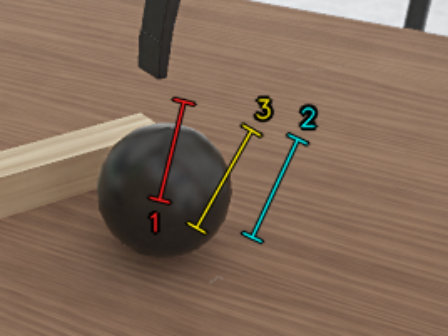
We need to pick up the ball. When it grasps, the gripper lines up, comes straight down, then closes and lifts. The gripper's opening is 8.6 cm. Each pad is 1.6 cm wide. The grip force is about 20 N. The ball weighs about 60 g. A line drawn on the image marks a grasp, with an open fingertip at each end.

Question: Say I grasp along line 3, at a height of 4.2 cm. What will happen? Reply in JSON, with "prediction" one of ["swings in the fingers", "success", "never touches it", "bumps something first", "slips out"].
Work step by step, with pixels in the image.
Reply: Open fingertips: (196, 227) and (251, 130)
Way in: clear.
The fingers overlap it by 0.9 cm from their tips.
They meet a corner or a slope.
That's too steep for friction to hold.
Answer: {"prediction": "slips out"}
